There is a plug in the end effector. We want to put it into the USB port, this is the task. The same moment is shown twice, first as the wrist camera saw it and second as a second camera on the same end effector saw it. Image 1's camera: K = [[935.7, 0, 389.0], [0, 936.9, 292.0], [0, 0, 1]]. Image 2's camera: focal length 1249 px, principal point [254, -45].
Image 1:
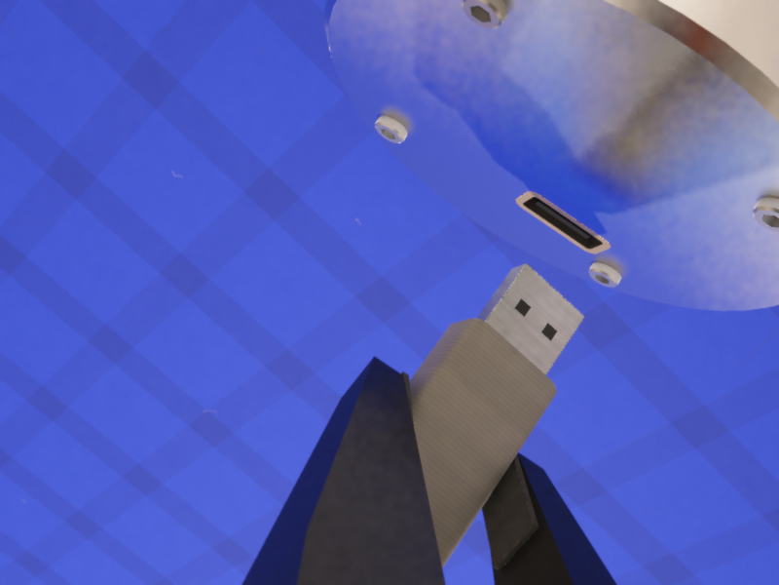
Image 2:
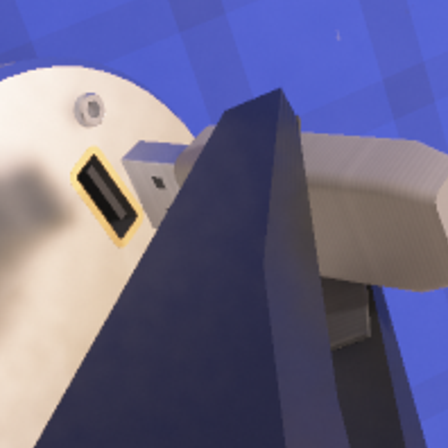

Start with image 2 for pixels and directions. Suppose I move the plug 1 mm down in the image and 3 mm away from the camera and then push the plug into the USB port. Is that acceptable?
Not yet. Swing the plug's rear end 8° up in the image, pivoting on its leading end. Roll it 6° counterclockwise, as seen from its rear end. Then make that move, and guide it straight in.
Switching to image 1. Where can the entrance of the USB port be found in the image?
[562, 223]
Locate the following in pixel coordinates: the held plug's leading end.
[548, 292]
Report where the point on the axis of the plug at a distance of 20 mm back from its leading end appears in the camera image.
[474, 400]
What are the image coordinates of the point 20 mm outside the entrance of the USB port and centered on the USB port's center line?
[498, 335]
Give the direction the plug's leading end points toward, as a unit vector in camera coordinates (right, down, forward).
[0.57, -0.75, 0.34]
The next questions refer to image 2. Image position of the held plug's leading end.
[145, 184]
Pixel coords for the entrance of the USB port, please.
[107, 196]
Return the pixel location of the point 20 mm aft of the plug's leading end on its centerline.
[258, 197]
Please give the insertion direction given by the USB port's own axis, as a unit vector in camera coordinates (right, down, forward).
[-0.77, 0.17, 0.62]
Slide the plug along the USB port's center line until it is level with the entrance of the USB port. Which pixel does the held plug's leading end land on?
[92, 188]
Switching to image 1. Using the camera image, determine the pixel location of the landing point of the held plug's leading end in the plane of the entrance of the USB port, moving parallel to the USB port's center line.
[582, 232]
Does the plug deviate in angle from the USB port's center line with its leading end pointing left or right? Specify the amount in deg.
5° right
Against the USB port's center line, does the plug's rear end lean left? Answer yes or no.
yes
